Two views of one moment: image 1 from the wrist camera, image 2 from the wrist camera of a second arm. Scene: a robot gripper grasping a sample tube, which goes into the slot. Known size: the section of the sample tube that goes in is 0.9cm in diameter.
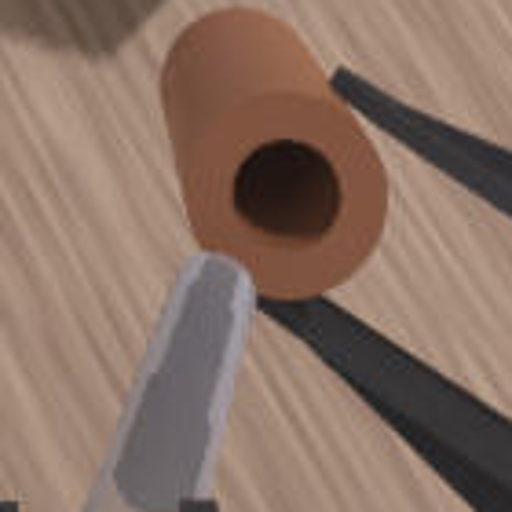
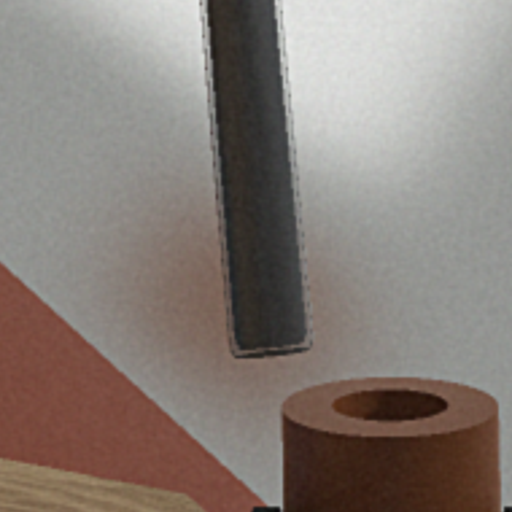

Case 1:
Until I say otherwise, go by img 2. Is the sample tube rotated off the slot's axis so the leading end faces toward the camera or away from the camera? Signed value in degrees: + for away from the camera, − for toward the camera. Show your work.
If it were straight, the sample tube would be seen about 77° from end-on
It's seen about 85° from end-on
Its back end leans 85 - 77 = 8° away from the camera, so its leading end points toward the camera
=> -8
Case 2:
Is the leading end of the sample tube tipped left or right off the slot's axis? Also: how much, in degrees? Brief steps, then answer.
Leading end at [272, 353]
30 mm back along its center line: [246, 67]
If it were straight, that would be at [268, 65]
The difference has a component of 24.1 px left
At about 9.23 px/mm, that's 24.1 / 9.23 = 2.6 mm
Its back end leans asin(2.6 / 30) = 5° that way, so its leading end points right
=> right, 5°
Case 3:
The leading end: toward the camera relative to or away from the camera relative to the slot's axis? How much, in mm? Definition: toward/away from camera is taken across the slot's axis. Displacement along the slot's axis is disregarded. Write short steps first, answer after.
Img 2: leading end at [272, 353], slot at [390, 404]
Img 1: leading end at [213, 292], slot at [286, 194]
Let g be the gap along the axis, d the offset away from img 2's camera, and s the offset to the right in img 2
s ≈ -12.2 mm
In img 2 it looks 5.1 mm out along the axis: 0.97 g + 0.26 d + 0.01 s = 5.1
In img 1 it looks 6.0 mm out along the axis: 0.26 g - 0.8 d - 0.55 s = 6.0
Solving: g = 4.7 mm, d = 2.4 mm
=> away, 2.4 mm
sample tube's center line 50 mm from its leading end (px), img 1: [157, 470]
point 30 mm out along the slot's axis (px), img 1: [321, 274]
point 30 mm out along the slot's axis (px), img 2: [384, 110]
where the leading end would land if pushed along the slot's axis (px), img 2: [272, 400]
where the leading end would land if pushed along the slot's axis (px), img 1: [210, 279]
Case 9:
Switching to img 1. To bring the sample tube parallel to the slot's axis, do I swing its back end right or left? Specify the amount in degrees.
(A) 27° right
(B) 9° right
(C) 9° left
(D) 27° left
B
